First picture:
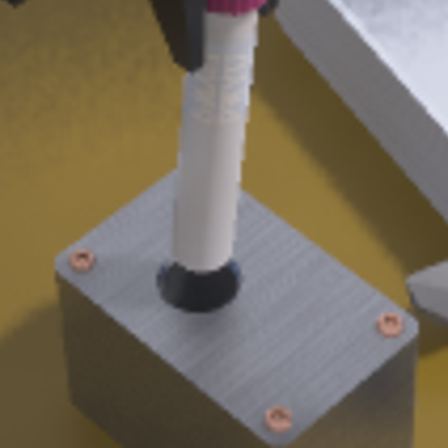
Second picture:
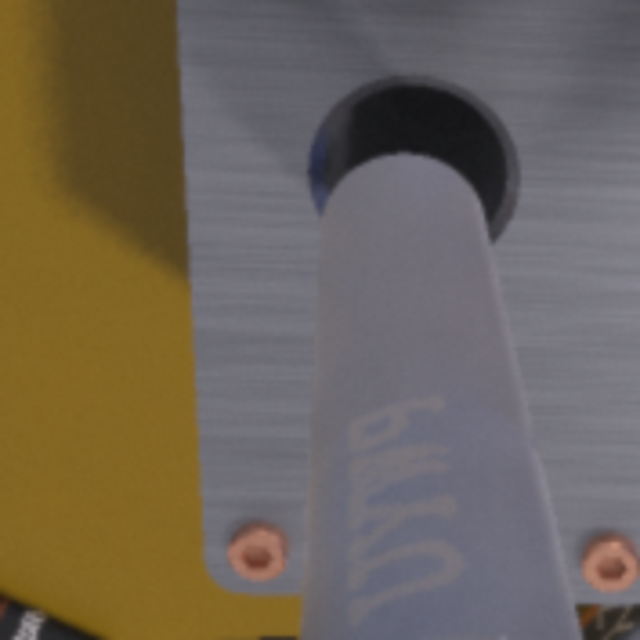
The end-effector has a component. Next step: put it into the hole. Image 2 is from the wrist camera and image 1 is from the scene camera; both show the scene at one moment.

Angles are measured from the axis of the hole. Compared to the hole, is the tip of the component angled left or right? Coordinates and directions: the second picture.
Left.
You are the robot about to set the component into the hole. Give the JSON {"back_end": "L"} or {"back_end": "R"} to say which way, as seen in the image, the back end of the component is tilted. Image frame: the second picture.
{"back_end": "R"}
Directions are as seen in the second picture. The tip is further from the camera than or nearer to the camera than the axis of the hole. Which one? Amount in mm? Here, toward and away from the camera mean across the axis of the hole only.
0.8 mm further
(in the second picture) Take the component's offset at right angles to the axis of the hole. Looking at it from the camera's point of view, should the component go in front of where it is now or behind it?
front
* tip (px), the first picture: [201, 252]
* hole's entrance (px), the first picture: [199, 279]
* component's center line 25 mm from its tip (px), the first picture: [209, 167]
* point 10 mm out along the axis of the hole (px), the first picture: [198, 250]
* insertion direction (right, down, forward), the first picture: [-0.01, 0.73, 0.69]
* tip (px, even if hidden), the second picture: [403, 226]
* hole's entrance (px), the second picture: [414, 177]
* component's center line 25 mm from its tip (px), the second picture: [415, 360]
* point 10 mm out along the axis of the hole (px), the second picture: [402, 217]
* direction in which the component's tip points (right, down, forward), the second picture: [-0.17, -0.35, 0.92]
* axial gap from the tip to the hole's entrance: 10.0 mm
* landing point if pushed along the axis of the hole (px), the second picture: [415, 186]
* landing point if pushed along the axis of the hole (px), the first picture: [202, 281]
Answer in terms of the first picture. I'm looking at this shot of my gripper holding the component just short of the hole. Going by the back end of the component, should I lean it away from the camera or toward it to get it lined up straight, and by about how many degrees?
Toward the camera, 6°
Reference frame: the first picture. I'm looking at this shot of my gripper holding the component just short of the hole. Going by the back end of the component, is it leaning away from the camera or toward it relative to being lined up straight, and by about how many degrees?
Away from the camera, 6°
